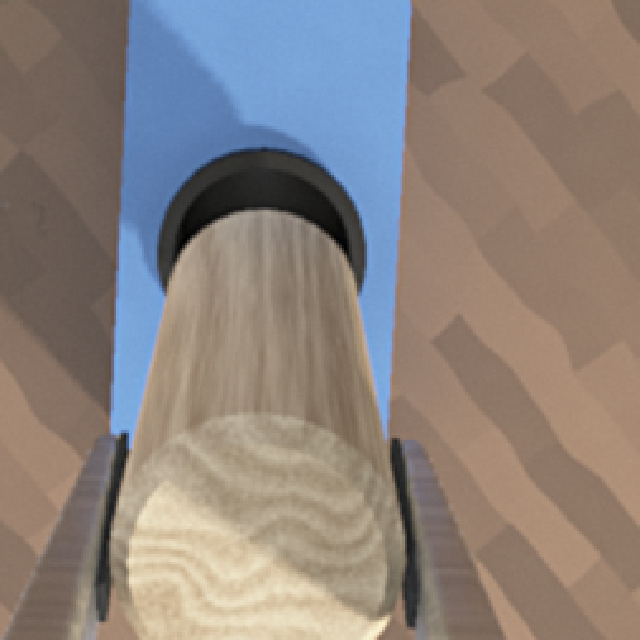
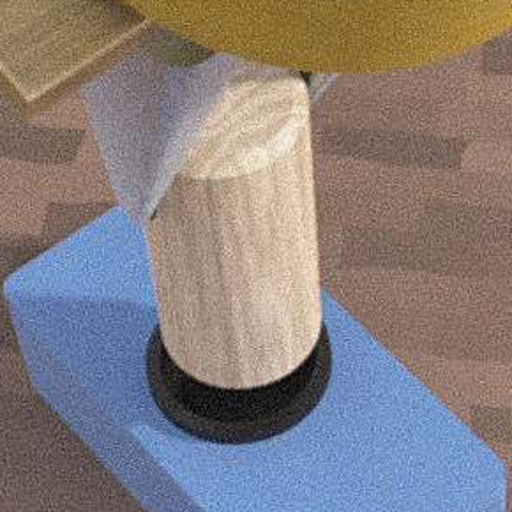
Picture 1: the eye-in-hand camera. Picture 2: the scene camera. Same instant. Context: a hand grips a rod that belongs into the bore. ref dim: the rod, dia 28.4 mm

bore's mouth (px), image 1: [261, 256]
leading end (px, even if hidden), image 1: [262, 297]
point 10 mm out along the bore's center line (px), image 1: [261, 276]
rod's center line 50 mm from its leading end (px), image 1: [258, 479]
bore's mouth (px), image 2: [238, 355]
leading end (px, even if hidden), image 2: [241, 325]
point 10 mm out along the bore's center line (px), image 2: [233, 324]
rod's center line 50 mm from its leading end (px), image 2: [222, 156]
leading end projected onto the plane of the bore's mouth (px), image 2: [247, 362]
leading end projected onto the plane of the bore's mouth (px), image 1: [262, 271]
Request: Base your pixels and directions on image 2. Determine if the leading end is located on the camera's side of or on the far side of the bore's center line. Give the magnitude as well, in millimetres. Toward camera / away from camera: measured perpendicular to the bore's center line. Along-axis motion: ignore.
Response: camera's side, 1.9 mm
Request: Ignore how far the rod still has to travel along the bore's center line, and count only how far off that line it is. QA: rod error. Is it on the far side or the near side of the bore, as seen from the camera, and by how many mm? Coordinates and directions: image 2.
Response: Near side, 1.9 mm
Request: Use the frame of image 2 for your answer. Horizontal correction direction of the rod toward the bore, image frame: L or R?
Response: L
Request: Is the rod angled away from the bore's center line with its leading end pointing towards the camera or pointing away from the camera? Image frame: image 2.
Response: away
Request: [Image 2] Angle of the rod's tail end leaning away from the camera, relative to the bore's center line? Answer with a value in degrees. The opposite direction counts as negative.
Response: -2
